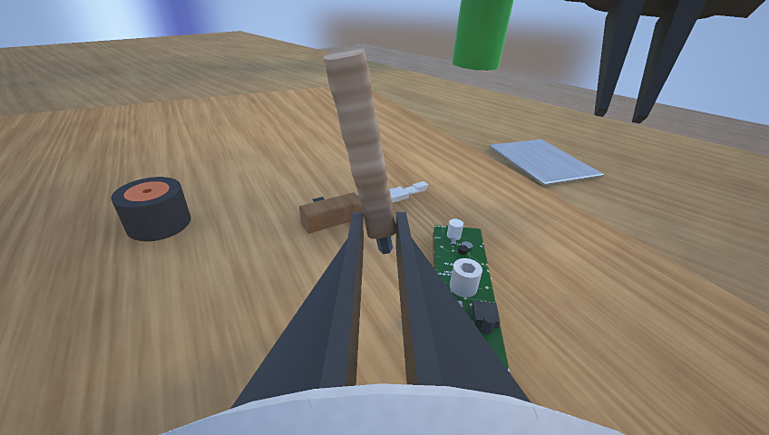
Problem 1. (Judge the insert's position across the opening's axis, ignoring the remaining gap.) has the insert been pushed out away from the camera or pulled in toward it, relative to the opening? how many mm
pulled in toward the camera, 8 mm

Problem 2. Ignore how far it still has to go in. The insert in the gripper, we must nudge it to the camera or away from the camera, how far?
Away from the camera, 8 mm.

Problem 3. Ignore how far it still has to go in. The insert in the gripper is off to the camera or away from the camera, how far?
To the camera, 8 mm.

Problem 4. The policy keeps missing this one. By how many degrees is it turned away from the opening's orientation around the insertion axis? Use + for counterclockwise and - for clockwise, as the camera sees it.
11°

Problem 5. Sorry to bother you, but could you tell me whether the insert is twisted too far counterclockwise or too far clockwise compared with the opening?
Counterclockwise

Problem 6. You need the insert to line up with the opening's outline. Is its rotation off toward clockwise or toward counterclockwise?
It's off toward counterclockwise.

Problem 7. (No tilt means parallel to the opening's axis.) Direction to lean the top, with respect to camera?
Away from the camera.

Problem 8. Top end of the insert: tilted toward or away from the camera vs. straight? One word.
toward

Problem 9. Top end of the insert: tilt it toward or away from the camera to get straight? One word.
away

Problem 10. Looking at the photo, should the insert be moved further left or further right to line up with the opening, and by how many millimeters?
Further right, 32 mm

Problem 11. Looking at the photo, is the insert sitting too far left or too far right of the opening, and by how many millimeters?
Too far left, 32 mm

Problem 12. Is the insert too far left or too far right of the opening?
left

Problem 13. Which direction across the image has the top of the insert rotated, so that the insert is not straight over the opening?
Left
